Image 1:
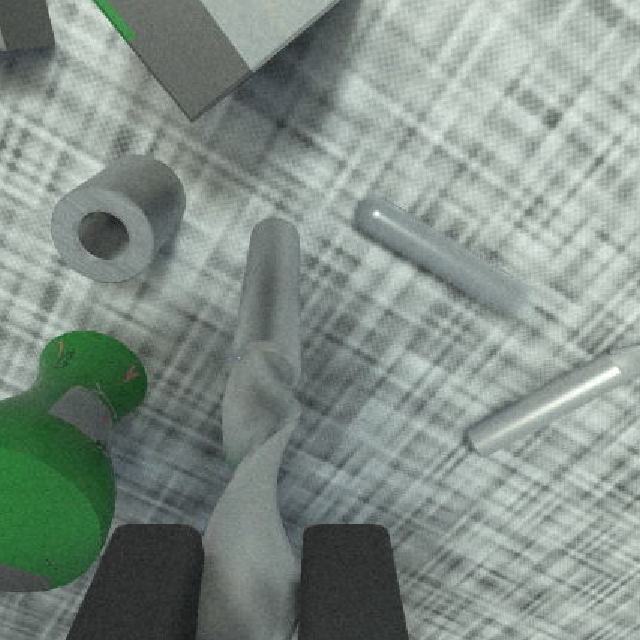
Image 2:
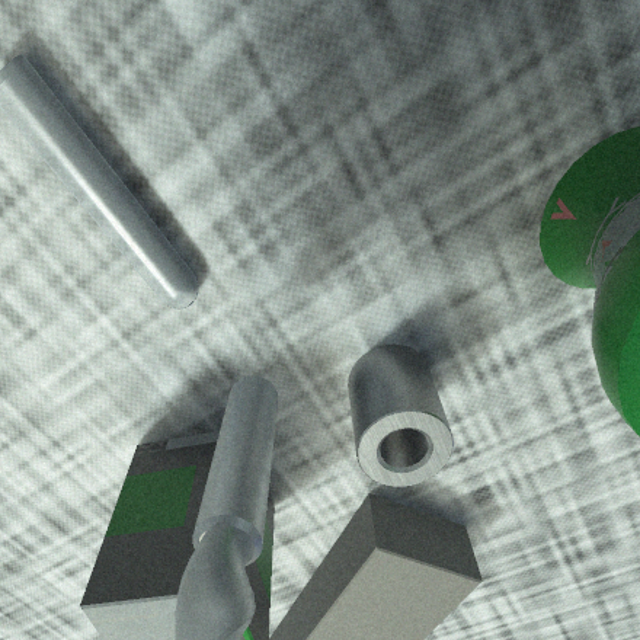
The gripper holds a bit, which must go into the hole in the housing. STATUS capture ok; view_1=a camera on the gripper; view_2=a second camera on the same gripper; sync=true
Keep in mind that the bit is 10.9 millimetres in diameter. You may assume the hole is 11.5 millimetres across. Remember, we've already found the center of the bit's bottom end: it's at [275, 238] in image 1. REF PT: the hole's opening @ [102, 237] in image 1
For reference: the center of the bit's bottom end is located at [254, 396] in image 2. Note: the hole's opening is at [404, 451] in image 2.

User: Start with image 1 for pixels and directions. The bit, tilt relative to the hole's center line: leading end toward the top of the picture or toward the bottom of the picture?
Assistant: up

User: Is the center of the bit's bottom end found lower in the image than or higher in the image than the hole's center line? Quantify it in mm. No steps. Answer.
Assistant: higher, 0.3 mm

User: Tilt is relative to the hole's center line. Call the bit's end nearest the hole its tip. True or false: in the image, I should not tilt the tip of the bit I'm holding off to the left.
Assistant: True

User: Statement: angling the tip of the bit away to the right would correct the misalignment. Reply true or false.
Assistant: true

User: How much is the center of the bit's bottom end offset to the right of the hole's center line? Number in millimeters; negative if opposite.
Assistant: 39.1

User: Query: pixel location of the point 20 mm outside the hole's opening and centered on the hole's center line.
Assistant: [67, 271]

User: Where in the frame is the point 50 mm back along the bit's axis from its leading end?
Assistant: [265, 369]

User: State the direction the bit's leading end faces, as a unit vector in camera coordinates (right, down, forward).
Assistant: [-0.05, -0.53, 0.85]

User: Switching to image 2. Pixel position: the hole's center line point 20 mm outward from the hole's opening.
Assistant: [417, 506]

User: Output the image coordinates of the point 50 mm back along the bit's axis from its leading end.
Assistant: [227, 541]

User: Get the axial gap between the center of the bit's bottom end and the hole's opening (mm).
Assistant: 1.6 mm

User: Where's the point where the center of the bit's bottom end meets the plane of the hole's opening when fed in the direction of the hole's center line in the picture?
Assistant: [254, 392]

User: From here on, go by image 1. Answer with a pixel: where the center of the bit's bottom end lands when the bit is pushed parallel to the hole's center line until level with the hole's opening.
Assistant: [276, 236]

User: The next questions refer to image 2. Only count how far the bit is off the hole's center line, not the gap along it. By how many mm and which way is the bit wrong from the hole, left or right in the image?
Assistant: 33.5 mm left

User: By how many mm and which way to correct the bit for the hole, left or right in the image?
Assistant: 33.5 mm right
